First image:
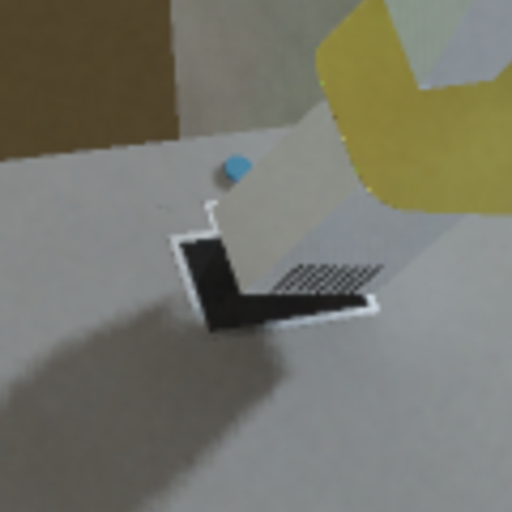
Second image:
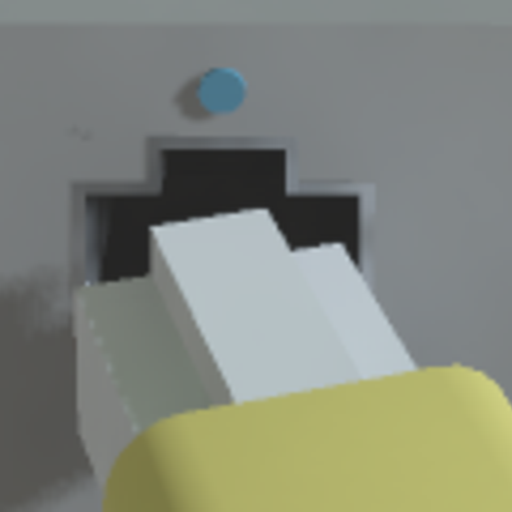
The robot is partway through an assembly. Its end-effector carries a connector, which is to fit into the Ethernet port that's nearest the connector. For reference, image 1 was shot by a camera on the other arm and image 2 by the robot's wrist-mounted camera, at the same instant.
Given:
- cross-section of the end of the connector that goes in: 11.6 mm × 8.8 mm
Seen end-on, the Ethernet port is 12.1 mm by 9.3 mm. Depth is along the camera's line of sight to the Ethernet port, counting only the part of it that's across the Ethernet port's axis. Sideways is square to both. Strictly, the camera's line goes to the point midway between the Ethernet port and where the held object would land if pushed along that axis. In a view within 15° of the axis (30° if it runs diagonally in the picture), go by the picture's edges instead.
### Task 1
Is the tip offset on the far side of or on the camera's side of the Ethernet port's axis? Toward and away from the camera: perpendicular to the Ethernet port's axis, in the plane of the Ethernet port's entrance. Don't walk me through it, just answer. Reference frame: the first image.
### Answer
camera's side
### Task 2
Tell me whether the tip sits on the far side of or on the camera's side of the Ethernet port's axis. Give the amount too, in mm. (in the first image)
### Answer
camera's side, 0.7 mm
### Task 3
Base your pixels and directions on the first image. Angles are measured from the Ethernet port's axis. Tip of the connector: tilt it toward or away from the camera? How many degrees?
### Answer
Away, 13°
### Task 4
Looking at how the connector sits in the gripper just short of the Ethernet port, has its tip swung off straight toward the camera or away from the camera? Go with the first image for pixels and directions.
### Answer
Its tip has swung 13° toward the camera.
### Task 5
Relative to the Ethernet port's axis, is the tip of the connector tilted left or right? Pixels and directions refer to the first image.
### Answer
left
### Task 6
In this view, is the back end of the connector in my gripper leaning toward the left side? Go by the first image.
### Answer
No
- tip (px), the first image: [291, 254]
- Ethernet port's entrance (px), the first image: [274, 274]
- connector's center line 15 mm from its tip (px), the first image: [424, 132]
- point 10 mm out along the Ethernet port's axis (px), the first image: [319, 200]
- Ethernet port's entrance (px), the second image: [223, 267]
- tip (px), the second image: [209, 333]
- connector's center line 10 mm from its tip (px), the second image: [272, 462]
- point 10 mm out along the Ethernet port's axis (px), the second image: [209, 395]
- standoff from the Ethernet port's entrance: 4.2 mm
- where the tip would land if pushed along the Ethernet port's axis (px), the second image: [215, 281]
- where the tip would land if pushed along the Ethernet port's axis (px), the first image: [273, 284]
